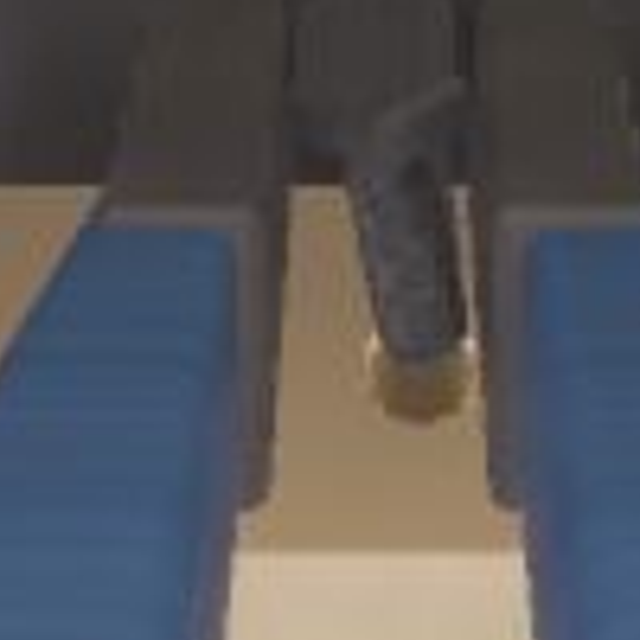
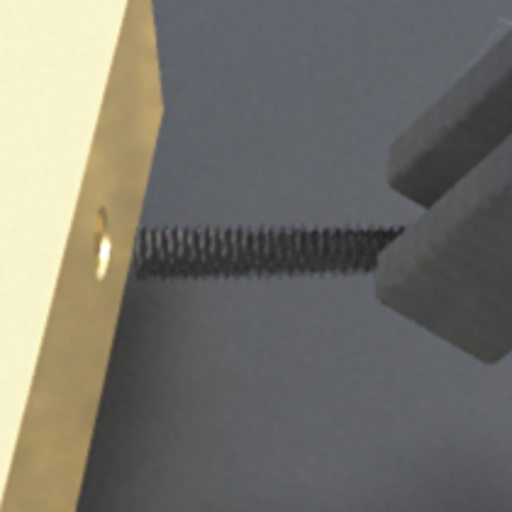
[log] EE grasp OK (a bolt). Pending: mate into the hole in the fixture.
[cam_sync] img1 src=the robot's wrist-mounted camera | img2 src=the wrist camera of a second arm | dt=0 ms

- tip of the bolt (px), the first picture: [423, 328]
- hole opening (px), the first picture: [422, 370]
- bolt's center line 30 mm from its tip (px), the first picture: [386, 107]
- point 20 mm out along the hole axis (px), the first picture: [427, 238]
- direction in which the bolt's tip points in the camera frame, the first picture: [0.08, 0.48, 0.88]
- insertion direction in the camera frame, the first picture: [0.00, 0.48, 0.88]
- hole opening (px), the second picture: [101, 242]
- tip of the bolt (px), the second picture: [137, 254]
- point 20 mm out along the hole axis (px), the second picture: [296, 251]
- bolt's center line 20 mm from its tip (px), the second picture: [333, 250]
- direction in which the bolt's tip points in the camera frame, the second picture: [-0.99, 0.02, 0.15]
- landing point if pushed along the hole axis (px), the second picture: [102, 252]
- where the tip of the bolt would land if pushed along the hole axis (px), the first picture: [422, 351]
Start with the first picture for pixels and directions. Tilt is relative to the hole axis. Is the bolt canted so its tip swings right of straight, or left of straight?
Right
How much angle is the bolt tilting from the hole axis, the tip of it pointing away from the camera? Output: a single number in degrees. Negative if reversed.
0
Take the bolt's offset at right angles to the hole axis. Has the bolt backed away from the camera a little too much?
Yes
